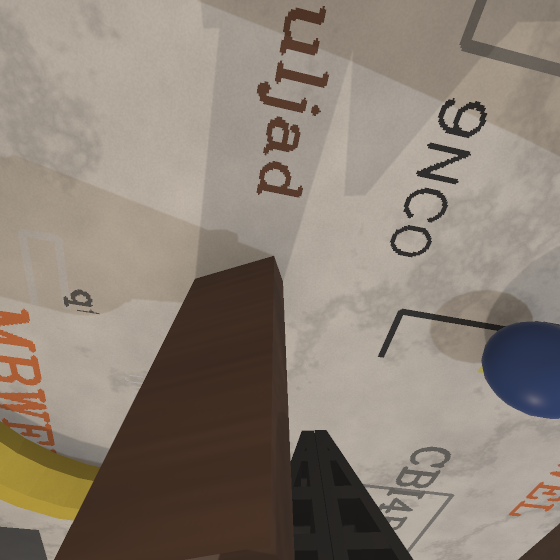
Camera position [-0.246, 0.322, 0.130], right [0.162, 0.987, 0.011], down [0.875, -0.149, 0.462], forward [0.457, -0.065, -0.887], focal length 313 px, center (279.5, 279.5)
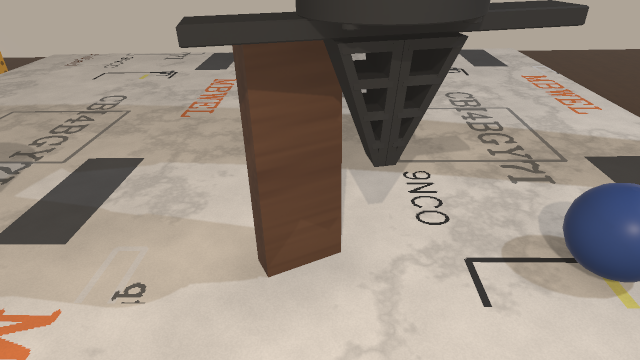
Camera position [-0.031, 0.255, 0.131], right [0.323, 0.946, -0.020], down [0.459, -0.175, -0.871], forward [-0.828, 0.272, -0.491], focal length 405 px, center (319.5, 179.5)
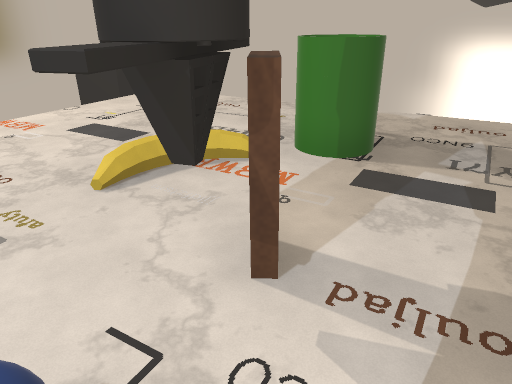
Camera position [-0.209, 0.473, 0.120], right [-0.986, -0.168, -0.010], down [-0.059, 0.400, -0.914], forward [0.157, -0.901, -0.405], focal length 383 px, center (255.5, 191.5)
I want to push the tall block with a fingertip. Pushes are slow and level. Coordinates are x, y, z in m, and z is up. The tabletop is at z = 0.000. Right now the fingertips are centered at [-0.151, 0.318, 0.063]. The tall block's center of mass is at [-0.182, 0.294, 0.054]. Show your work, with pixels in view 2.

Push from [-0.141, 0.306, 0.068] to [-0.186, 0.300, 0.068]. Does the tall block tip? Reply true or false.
Center of mass: [294, 158]
Path: [362, 165] to [304, 121]
The push is 0.068 m up, and the edge of the base is 0.008 m past the center of mass.
Tipping takes table friction over about 0.1, and most tables have more.
Answer: true
